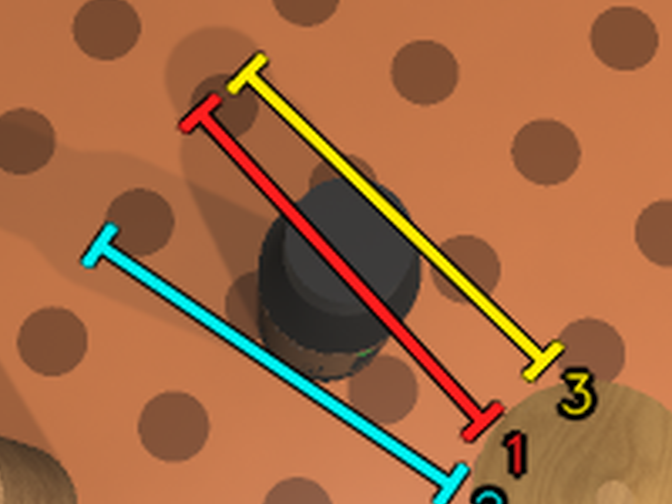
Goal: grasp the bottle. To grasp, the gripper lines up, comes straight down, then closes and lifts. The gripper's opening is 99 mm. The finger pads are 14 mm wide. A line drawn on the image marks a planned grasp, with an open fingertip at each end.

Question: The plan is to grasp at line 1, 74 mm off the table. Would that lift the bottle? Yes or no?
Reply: Yes
